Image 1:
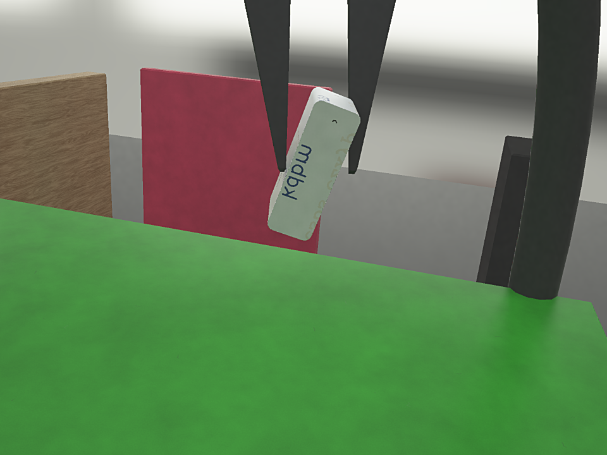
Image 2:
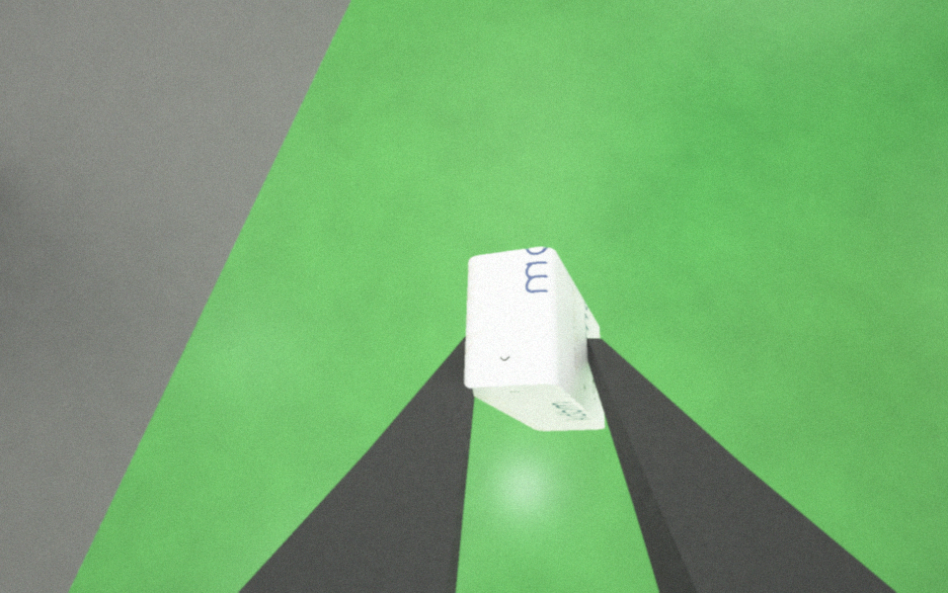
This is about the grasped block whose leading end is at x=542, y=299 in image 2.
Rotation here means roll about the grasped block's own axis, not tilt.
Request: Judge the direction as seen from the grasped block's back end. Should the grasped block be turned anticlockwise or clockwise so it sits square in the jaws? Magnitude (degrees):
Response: Clockwise, 19.1 degrees
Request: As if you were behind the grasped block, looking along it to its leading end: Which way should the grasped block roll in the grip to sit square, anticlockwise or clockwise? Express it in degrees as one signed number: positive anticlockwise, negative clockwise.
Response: -19.1
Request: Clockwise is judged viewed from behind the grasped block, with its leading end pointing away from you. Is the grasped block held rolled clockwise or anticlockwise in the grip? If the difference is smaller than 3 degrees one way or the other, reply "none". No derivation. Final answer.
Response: Anticlockwise
